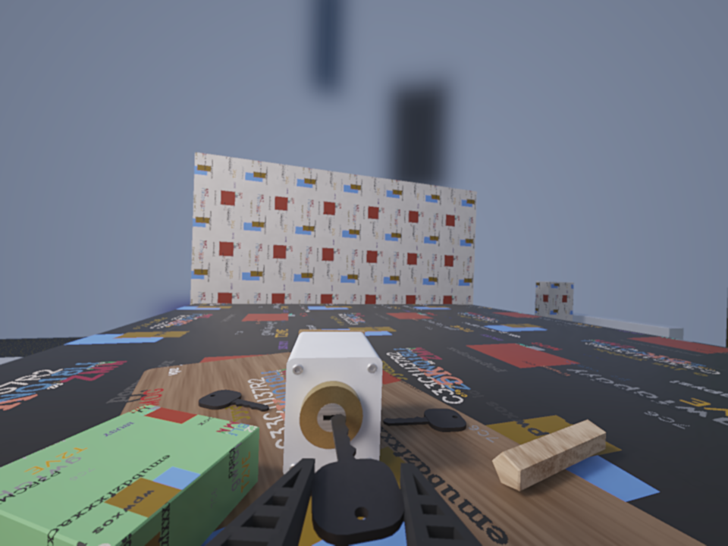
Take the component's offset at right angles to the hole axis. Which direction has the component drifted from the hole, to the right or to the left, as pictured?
It has drifted to the right.
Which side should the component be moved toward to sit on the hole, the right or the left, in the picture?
left
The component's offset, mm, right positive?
3.3 mm
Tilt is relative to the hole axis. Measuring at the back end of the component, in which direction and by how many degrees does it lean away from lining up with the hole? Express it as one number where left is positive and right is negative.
-4°
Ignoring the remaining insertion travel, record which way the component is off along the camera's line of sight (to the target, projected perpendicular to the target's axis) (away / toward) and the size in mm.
Toward, 1.9 mm
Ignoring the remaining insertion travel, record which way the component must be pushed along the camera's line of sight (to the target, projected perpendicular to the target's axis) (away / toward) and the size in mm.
Away, 1.9 mm
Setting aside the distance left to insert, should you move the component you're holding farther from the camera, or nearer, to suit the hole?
Farther
